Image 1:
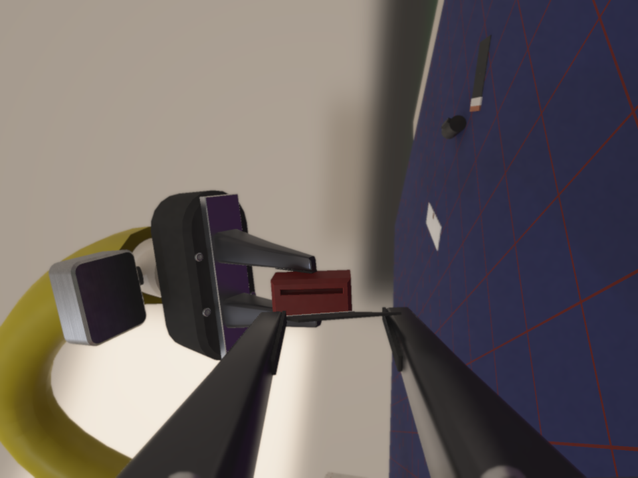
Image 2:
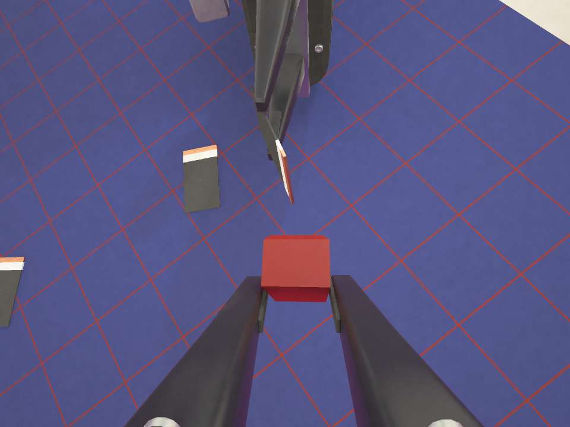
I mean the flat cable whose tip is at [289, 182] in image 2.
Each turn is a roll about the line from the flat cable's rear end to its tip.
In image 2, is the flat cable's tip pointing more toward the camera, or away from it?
toward
